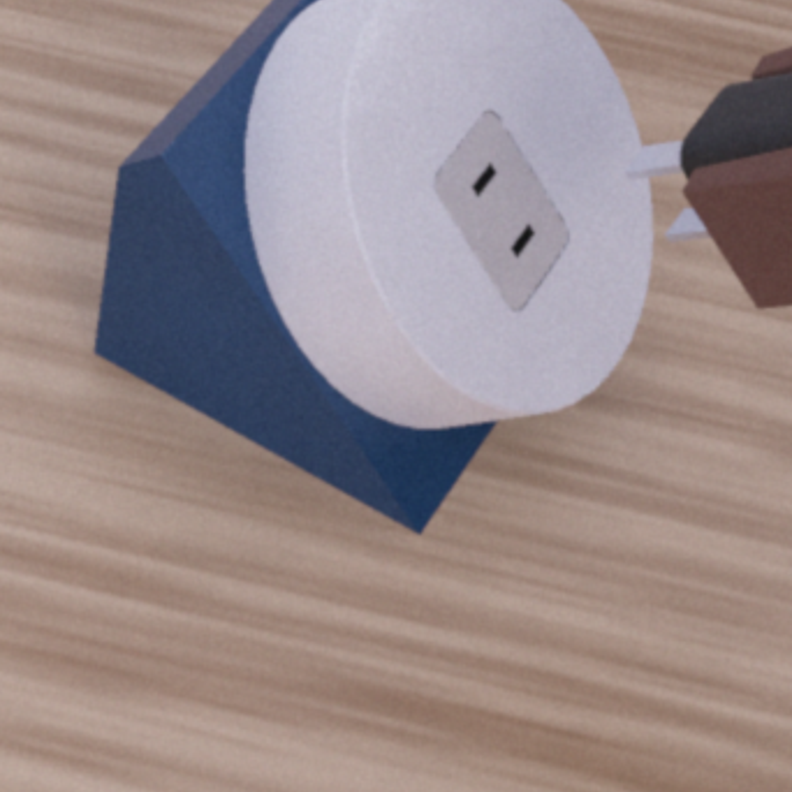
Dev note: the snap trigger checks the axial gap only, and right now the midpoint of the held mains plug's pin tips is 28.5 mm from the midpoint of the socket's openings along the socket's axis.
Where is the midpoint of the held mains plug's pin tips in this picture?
[655, 194]
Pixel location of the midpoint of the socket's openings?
[503, 210]
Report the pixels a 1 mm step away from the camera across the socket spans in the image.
3.9
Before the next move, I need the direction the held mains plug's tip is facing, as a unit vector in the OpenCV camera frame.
[-0.56, 0.07, 0.83]
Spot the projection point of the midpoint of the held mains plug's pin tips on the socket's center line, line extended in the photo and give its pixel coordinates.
[644, 178]
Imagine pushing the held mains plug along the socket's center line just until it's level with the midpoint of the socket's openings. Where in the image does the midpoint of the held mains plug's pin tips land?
[513, 226]
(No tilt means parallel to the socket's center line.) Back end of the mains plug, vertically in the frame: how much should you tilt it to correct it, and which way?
4°, up
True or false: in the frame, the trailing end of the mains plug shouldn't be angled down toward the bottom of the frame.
True
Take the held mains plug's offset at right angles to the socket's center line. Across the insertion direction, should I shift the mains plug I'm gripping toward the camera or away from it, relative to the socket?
I should shift it toward the camera.
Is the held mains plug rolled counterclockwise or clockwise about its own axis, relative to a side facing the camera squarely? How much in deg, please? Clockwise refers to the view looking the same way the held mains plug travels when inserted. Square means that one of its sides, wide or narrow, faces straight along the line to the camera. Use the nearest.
Counterclockwise, 35°
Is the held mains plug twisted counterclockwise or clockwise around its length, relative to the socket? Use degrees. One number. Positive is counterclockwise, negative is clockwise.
3
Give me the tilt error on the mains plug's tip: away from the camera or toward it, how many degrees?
Away from the camera, 7°
